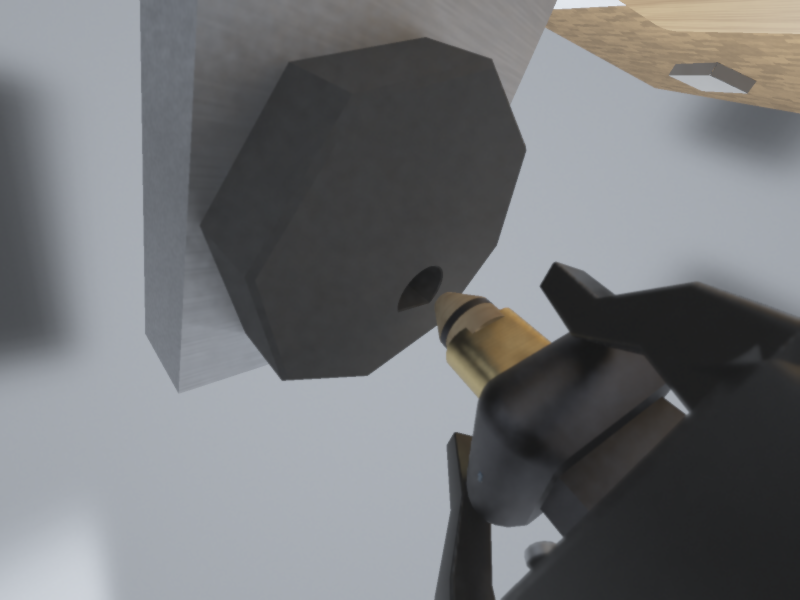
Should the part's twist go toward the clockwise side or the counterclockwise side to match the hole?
clockwise

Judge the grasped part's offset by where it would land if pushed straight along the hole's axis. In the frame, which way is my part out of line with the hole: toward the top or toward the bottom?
top

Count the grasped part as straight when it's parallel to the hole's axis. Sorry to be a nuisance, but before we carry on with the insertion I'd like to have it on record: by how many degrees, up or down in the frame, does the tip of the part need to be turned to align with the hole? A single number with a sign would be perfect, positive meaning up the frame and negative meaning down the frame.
-4.9°

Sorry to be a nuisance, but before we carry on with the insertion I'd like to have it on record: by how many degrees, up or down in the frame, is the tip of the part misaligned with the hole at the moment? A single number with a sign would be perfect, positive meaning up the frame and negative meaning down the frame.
+4.9°

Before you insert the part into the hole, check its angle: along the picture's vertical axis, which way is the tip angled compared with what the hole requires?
Up

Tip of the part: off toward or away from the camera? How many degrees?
Away, 12.2°

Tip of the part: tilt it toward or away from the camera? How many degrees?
Toward, 12.2°

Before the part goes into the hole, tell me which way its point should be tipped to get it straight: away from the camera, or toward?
Toward

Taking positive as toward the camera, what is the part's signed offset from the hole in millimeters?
-1.8 mm

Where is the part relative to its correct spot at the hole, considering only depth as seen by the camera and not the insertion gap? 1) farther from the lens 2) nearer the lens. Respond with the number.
1
